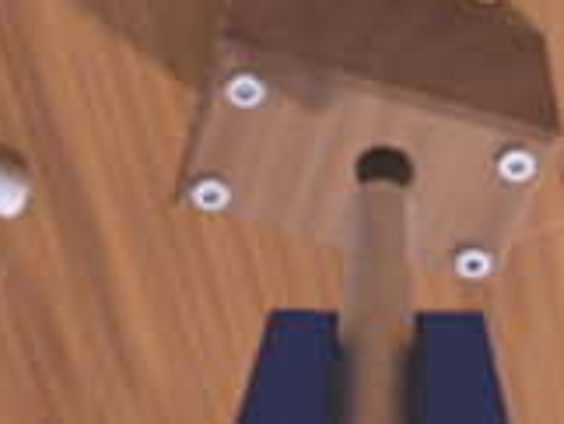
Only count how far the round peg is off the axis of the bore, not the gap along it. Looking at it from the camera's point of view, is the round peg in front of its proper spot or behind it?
front

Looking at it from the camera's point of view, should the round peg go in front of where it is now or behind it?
behind

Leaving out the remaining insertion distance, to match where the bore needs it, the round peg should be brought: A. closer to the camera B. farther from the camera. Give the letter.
B
